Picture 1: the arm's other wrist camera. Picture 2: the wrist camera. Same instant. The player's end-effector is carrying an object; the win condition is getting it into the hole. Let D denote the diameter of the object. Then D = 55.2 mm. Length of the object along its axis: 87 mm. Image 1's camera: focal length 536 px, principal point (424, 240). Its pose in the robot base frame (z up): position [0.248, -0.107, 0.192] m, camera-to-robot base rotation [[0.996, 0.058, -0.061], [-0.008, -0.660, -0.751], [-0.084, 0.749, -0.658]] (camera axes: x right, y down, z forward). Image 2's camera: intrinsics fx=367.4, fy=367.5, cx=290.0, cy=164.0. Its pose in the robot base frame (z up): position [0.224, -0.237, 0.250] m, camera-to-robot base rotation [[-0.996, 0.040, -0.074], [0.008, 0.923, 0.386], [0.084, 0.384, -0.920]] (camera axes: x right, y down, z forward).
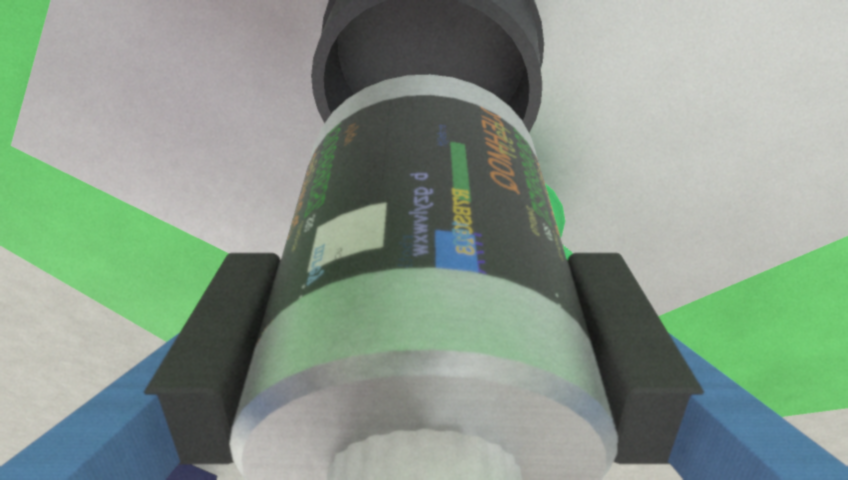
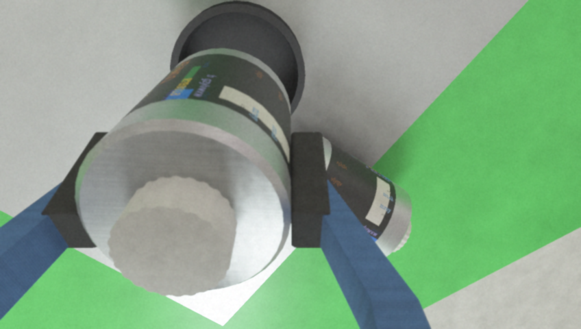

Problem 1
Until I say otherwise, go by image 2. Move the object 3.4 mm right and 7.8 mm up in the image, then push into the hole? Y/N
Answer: No. Tilt the object's tail end 4.8° right and 7.1° up in the image, pivoting on its leading end. Then make that move, and slide it straight in.
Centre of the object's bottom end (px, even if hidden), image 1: (424, 176)
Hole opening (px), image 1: (425, 97)
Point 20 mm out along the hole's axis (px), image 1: (419, 137)
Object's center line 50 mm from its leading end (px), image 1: (424, 338)
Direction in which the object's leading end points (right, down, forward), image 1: [0.00, -0.66, 0.75]
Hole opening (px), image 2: (238, 76)
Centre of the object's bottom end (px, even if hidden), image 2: (227, 112)
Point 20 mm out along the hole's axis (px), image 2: (237, 83)
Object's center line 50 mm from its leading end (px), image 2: (203, 171)
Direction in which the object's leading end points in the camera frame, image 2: [0.00, -0.50, 0.87]
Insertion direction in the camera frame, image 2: [-0.08, -0.38, 0.92]
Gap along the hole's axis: 45.6 mm
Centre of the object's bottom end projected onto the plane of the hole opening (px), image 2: (233, 91)
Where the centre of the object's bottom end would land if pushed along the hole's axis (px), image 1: (436, 76)
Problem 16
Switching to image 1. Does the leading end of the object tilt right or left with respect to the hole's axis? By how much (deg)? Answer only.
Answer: Left, 4.0°
